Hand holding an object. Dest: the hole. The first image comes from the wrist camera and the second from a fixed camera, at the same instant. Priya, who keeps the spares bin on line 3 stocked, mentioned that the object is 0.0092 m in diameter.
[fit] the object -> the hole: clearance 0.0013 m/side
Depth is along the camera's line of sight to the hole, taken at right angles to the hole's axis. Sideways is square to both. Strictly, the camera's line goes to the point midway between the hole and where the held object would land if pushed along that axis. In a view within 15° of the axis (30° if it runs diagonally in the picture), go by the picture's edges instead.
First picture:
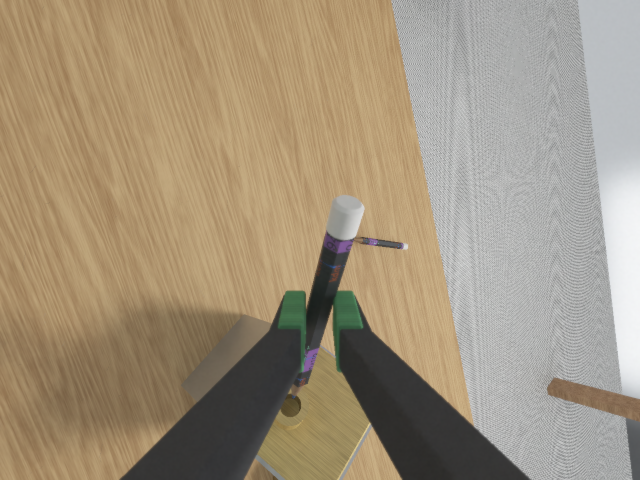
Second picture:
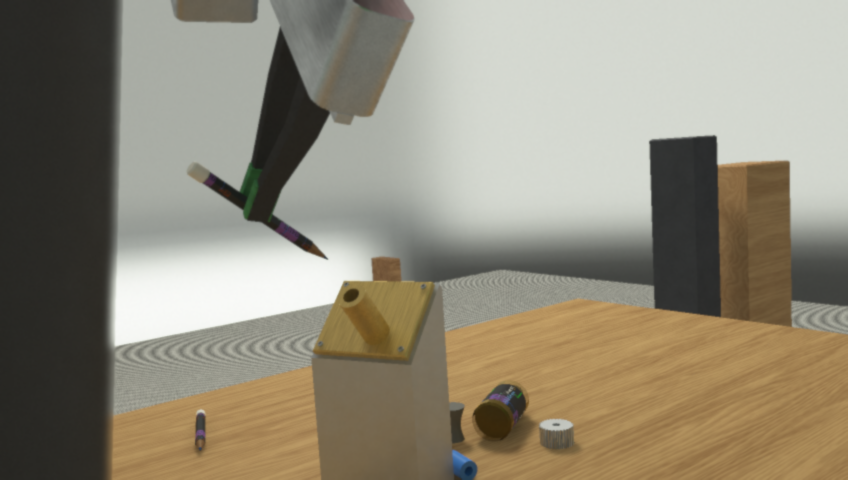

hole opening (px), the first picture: x=290, y=405
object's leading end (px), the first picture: x=293, y=397
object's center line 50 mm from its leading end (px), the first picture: x=312, y=329
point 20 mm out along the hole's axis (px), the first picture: x=291, y=400
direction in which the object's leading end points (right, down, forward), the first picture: [-0.18, 0.78, 0.60]
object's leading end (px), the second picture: x=328, y=259
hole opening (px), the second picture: x=351, y=295
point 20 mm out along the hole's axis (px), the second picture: x=338, y=276
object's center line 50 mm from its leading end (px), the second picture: x=267, y=219
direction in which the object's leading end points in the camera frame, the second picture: [0.67, 0.51, 0.54]
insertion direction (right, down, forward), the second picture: [0.35, 0.66, 0.67]
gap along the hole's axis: 3.75 cm
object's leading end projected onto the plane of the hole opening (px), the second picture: x=351, y=294
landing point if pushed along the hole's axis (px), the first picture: x=290, y=406

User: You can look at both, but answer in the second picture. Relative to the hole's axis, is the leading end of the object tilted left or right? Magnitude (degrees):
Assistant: right, 19°

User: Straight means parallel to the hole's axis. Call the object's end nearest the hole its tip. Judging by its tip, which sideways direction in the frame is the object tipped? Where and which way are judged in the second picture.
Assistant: Right
